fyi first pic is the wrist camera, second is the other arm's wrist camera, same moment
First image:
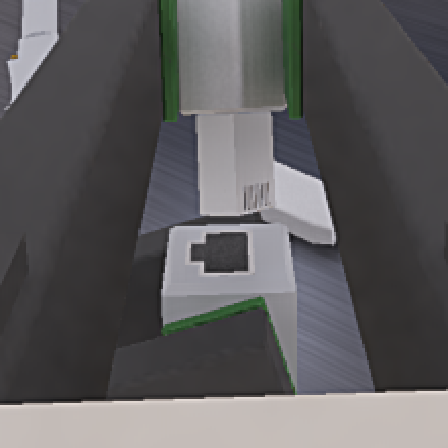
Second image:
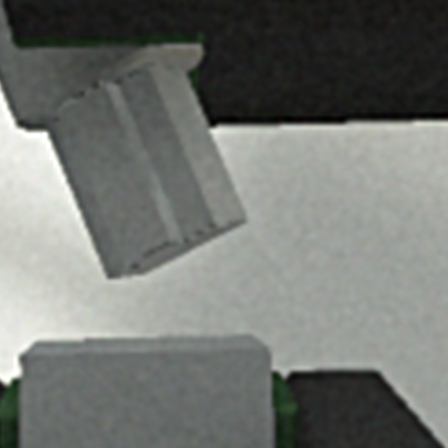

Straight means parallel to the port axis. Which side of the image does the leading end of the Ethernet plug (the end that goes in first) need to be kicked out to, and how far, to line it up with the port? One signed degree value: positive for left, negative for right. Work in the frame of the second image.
21°
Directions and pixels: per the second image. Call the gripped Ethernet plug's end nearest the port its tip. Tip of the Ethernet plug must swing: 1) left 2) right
1
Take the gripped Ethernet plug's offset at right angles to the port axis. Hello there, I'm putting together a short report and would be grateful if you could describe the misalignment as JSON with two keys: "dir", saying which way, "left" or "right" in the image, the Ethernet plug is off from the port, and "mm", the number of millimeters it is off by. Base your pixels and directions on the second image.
{"dir": "right", "mm": 3.0}
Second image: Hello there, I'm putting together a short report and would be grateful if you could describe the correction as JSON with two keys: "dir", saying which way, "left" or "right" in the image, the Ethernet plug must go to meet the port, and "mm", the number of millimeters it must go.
{"dir": "left", "mm": 3.0}
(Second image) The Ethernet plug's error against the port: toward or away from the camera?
Away
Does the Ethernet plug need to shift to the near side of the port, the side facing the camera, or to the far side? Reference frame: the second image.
near
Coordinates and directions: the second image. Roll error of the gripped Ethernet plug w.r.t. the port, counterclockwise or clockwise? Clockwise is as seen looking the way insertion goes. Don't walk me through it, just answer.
clockwise
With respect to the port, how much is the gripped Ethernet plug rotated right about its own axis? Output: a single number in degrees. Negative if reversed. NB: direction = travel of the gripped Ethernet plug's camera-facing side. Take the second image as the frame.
-31
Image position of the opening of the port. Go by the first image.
(226, 251)
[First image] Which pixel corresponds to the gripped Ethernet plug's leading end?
(238, 210)
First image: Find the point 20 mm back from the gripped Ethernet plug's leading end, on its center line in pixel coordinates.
(233, 80)
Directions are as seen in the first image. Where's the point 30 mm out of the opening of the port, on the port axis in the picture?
(221, 73)
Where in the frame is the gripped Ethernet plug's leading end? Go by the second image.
(178, 251)
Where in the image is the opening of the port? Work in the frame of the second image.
(145, 349)
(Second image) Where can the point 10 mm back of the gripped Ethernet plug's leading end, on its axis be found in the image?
(134, 147)
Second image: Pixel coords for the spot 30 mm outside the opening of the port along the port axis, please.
(137, 7)
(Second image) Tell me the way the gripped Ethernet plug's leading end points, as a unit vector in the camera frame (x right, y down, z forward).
[0.38, 0.92, -0.09]
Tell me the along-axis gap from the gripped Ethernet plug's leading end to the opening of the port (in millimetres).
8.7
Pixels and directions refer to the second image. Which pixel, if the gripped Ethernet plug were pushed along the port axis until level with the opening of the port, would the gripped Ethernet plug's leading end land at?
(181, 350)
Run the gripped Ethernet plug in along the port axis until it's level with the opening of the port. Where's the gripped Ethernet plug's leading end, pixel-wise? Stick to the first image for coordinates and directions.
(240, 261)
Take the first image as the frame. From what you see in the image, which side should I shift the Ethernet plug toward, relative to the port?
The left
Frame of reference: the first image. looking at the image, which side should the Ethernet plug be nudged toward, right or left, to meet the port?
left
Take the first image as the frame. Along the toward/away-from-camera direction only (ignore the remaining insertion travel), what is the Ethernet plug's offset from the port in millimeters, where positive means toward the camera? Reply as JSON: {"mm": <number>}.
{"mm": 3.1}
